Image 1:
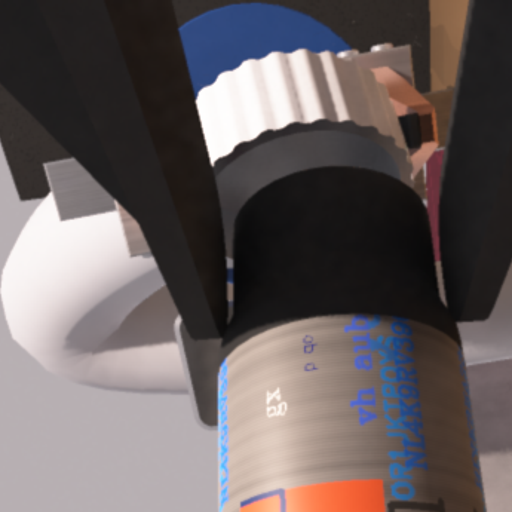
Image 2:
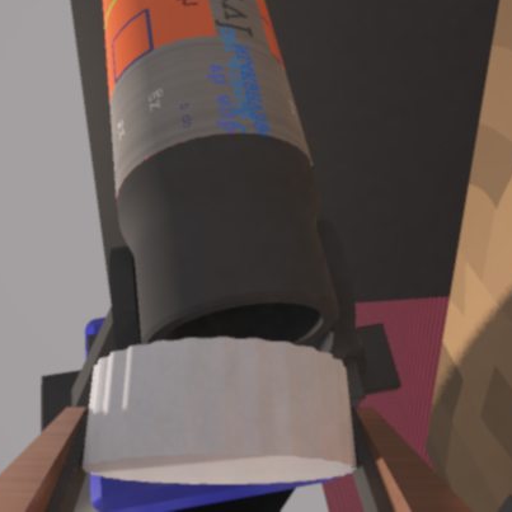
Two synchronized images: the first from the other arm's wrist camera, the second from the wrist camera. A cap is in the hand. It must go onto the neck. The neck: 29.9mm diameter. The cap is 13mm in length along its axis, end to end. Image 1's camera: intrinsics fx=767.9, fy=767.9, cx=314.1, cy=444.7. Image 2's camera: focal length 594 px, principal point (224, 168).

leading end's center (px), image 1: (301, 207)
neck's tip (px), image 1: (330, 233)
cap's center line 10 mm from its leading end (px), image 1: (289, 157)
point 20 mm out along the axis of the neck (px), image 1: (323, 131)
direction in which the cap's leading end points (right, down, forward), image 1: [0.21, 0.91, -0.35]
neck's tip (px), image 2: (242, 335)
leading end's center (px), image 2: (220, 374)
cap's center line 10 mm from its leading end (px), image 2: (219, 450)
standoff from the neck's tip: 5 mm
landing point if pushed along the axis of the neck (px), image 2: (214, 340)
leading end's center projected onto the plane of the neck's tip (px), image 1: (303, 234)

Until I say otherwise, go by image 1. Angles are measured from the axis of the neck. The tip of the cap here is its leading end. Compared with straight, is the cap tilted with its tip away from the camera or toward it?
It's tilted with its tip away from the camera.

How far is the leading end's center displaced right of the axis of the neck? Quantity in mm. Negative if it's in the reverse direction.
-4

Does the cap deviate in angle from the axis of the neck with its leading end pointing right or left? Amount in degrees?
9° right

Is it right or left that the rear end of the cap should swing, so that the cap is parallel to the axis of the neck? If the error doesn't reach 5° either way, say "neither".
right

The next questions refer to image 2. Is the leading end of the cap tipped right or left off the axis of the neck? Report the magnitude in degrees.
9° right

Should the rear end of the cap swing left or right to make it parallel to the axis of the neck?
right
